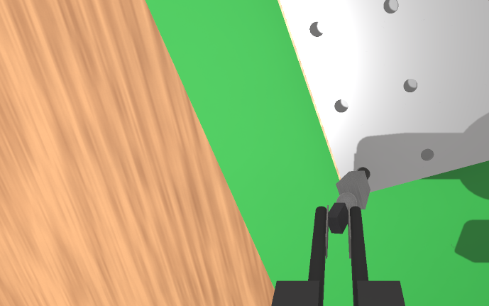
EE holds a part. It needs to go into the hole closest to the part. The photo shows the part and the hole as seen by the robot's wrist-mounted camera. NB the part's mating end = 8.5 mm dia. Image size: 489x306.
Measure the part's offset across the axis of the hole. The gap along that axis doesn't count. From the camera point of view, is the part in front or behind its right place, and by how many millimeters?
In front, 6.2 mm

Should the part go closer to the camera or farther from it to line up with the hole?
Farther

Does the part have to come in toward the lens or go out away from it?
out

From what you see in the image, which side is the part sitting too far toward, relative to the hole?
The right

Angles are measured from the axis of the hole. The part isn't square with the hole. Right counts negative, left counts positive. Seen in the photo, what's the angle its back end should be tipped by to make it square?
-24.2°

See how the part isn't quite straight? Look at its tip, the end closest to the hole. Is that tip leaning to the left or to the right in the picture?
Right

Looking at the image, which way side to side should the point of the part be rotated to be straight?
Left

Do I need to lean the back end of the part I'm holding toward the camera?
Yes.
